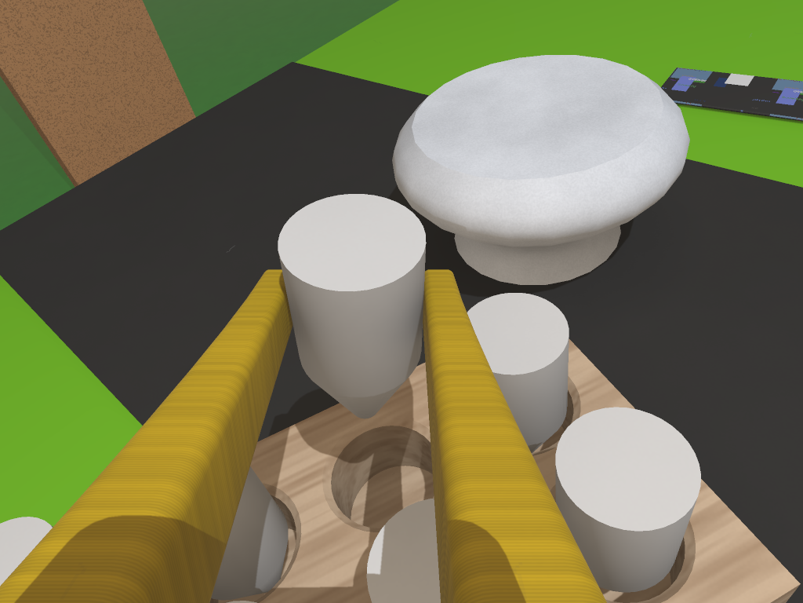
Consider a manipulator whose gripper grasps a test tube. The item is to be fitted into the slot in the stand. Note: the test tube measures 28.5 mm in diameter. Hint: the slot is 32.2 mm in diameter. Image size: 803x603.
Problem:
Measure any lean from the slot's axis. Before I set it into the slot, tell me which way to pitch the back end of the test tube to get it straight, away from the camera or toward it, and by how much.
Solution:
Away from the camera by 5°
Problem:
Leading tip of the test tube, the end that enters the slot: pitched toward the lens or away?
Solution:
Away
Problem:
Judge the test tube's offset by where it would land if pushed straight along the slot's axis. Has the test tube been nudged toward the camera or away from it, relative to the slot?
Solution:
Away from it
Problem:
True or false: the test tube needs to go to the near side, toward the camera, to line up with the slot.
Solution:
True
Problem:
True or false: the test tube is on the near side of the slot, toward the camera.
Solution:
False
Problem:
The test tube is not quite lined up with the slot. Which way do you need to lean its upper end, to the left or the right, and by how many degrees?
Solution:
To the left, 9°
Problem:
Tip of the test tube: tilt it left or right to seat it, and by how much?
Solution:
Right by 9°
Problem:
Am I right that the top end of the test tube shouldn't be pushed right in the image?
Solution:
Yes
